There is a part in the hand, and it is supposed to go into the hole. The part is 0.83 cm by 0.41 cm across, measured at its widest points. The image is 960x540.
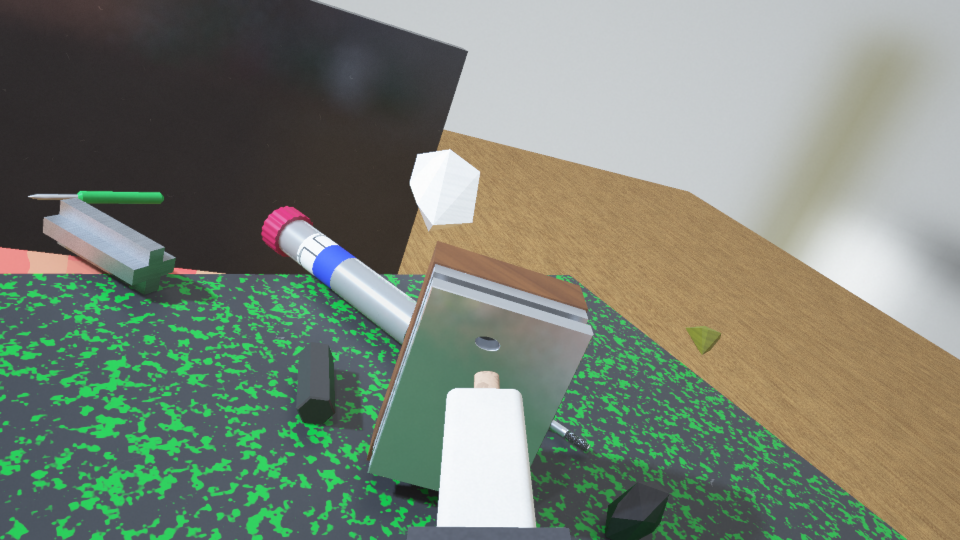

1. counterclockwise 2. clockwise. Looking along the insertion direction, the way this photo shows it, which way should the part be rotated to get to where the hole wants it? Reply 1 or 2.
2
